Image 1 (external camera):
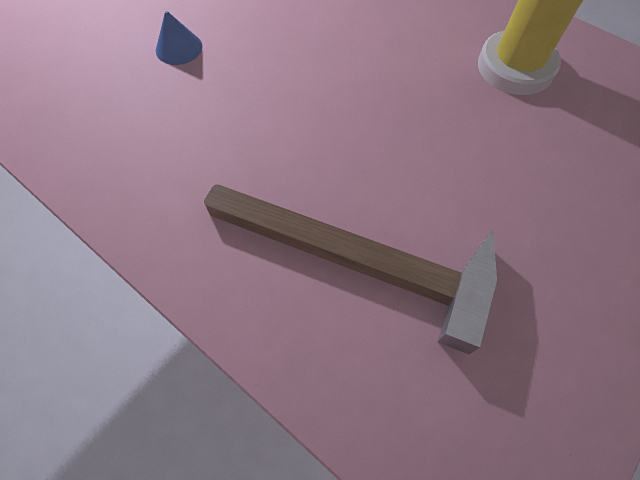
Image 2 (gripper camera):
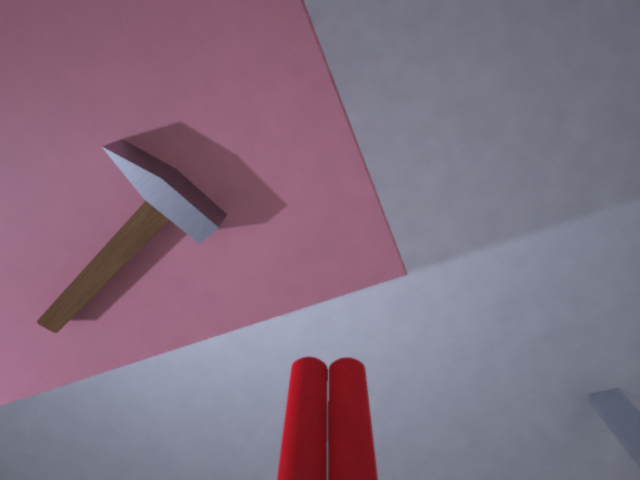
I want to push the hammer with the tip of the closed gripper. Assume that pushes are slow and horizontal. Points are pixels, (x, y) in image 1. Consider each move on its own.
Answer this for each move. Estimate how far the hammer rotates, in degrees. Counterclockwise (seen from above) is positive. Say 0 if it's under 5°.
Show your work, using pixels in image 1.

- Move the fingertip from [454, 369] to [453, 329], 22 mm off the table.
Center of mass: [450, 290]
Looking along the push, its line passes 1 mm left of the center of mass.
That leaves almost no lever to turn it.
Answer: 0

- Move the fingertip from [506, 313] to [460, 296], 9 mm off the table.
Center of mass: [450, 290]
The line of the push goes through the center of mass.
That leaves almost no lever to turn it.
Answer: 0
